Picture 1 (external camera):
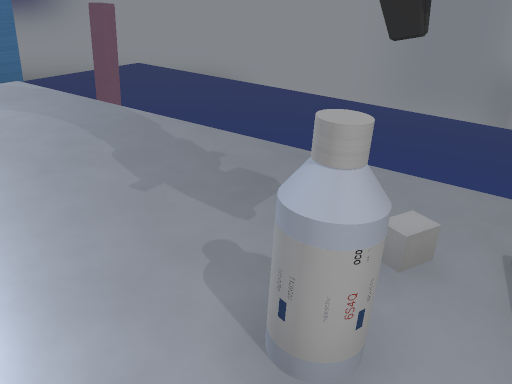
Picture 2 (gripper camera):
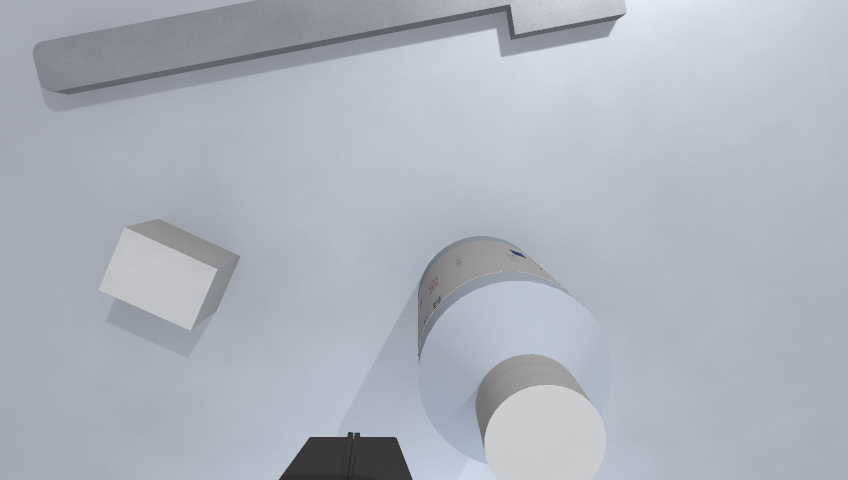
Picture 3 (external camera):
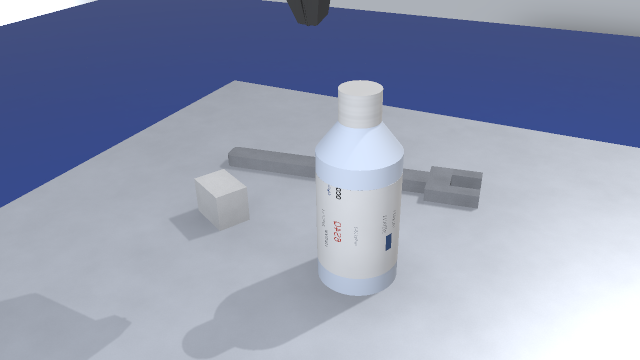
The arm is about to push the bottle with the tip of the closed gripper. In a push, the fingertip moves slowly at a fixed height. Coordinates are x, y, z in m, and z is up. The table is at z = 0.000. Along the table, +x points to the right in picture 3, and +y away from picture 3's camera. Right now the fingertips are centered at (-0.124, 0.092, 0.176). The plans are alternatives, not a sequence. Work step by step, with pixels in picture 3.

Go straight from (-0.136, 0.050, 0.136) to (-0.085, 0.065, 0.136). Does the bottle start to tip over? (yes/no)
Center of mass: (358, 202)
Path: (294, 104) to (376, 94)
The push is 0.136 m up, and the edge of the base is 0.029 m past the center of mass.
Tipping takes table friction over about 0.2, and most tables have more.
Answer: yes

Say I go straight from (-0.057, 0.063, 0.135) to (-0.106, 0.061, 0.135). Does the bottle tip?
Center of mass: (358, 202)
Path: (421, 96) to (343, 98)
The push is 0.135 m up, and the edge of the base is 0.029 m past the center of mass.
Tipping takes table friction over about 0.2, and most tables have more.
Answer: Yes.

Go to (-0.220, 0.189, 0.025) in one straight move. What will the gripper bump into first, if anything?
Path of the gripper's tip: (313, 20) to (212, 162)
Height above the table: 0.176 m to 0.025 m
Nothing is in the way.
Answer: Nothing

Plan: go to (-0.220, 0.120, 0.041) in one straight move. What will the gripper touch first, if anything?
Path of the gripper's tip: (313, 20) to (197, 184)
Height above the table: 0.176 m to 0.041 m
Nothing is in the way.
Answer: Nothing
